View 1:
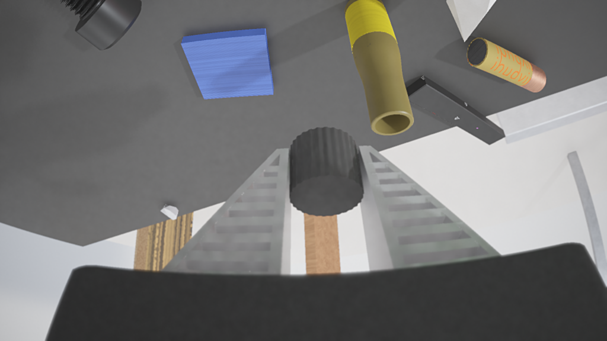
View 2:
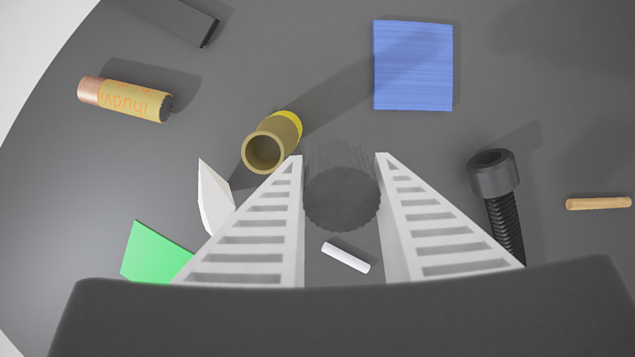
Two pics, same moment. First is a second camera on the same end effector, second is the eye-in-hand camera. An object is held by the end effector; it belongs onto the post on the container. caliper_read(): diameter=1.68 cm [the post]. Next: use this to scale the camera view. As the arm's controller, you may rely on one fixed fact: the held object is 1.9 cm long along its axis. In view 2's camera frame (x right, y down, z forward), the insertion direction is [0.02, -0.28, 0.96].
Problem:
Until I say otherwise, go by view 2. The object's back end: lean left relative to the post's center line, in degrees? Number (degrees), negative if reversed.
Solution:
-1.2

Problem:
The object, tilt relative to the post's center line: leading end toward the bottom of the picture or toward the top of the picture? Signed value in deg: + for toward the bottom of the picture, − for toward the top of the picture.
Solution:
-13.3

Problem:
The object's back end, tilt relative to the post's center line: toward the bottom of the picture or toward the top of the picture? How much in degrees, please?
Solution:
13.3° down

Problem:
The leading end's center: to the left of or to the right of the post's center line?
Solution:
Right

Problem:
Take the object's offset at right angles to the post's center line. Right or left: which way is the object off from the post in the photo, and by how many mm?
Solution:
Right, 28 mm

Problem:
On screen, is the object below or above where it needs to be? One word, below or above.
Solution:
below

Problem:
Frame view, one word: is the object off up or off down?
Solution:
down

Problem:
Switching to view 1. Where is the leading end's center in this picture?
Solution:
[323, 150]

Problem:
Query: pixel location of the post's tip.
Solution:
[392, 124]

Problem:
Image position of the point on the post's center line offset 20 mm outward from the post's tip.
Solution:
[401, 172]

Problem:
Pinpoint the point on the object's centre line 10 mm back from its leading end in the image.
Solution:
[325, 174]

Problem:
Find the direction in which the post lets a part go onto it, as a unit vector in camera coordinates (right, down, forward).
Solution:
[-0.04, -0.91, 0.42]

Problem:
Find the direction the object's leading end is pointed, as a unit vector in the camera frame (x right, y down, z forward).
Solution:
[-0.02, -0.79, 0.62]

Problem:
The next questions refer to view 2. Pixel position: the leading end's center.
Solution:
[338, 170]

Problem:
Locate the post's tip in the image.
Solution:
[262, 152]

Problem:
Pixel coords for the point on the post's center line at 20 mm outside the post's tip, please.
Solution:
[251, 165]

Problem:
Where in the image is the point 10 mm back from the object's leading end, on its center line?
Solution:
[340, 185]

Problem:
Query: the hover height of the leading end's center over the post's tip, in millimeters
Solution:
13

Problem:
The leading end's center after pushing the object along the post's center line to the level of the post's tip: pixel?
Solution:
[336, 161]

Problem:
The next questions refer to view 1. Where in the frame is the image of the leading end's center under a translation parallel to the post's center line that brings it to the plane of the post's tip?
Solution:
[320, 120]

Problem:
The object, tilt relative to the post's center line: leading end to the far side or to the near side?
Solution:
Far side

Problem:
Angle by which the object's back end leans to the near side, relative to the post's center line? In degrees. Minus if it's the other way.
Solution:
13.2
